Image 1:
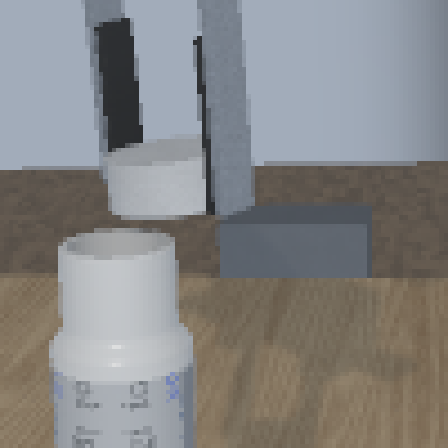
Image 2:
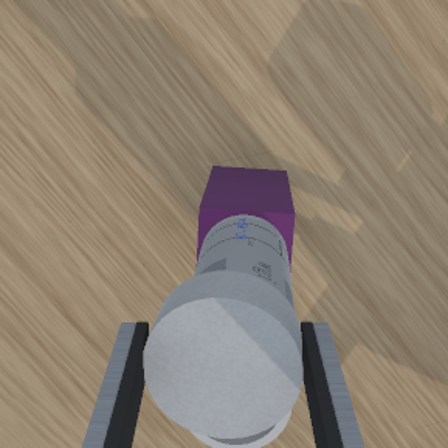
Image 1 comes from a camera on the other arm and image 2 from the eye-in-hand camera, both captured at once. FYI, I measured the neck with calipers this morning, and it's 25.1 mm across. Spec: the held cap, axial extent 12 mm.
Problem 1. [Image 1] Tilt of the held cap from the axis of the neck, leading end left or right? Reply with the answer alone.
Right

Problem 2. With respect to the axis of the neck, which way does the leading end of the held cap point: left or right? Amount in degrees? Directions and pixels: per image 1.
4 deg right

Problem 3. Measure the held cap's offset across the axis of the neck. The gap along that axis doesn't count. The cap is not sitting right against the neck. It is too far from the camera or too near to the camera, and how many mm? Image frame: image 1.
Too far from the camera, by 13 mm.
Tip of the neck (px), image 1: (115, 243)
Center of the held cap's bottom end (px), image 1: (177, 201)
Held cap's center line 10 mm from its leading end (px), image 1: (171, 156)
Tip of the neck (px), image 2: (234, 404)
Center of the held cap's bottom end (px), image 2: (228, 337)
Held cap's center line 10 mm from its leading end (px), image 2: (222, 365)
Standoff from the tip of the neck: 5 mm
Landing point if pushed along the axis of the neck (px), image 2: (229, 324)
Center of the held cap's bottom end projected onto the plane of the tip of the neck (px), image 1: (179, 224)

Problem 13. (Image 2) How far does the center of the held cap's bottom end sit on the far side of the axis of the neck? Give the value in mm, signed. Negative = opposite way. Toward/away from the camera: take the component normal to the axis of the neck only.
-19
